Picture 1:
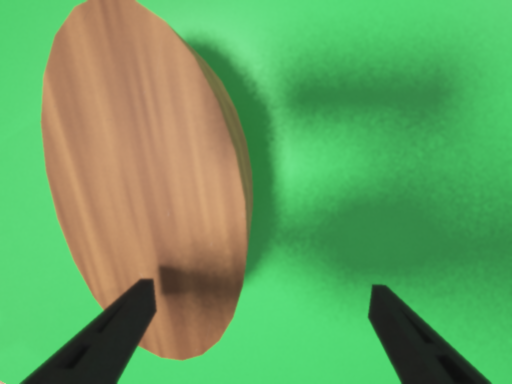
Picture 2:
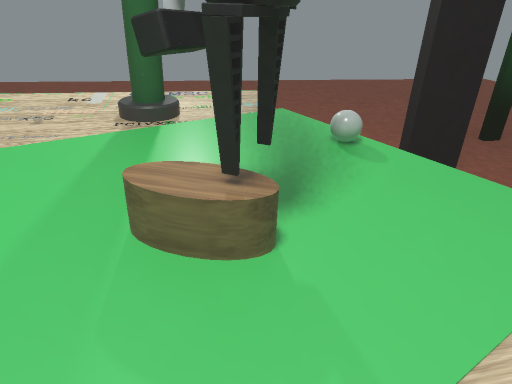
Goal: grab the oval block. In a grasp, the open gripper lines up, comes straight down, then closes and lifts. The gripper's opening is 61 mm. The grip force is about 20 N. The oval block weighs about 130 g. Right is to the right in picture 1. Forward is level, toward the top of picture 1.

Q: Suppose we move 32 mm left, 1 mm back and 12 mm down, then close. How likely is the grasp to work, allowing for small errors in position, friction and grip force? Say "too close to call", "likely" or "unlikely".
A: likely

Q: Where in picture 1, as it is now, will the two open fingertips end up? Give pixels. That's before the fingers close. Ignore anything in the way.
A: (75, 273) and (257, 278)

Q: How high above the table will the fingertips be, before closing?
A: 40 mm

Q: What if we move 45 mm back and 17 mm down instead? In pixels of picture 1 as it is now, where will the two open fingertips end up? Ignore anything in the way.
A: (183, 367) and (340, 373)

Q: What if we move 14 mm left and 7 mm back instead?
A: (111, 314) and (318, 320)
